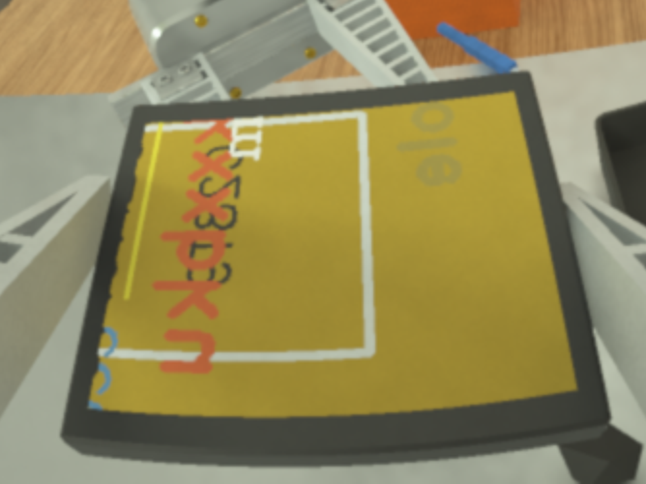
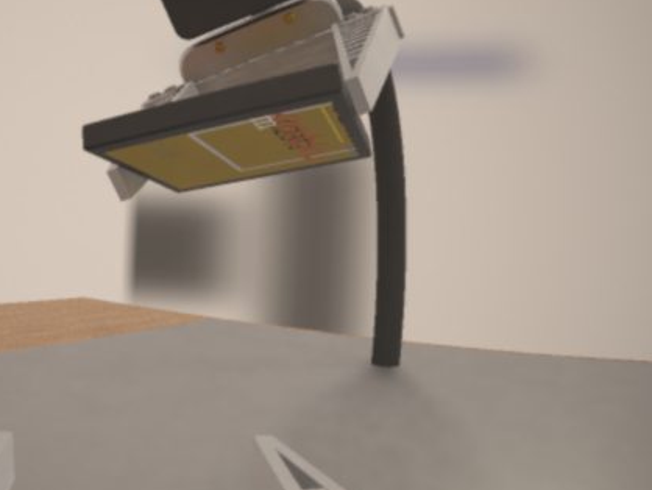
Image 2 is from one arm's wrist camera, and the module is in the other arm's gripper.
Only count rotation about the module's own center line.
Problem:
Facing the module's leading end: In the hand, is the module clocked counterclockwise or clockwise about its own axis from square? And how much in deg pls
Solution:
8° clockwise
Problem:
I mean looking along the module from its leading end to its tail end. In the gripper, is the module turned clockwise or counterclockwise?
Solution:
Clockwise
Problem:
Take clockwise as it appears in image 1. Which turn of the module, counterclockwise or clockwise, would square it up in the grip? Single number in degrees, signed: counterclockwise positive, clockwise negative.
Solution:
-8
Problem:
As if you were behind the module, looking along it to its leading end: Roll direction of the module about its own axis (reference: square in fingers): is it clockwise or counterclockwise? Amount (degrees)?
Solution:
8° counterclockwise
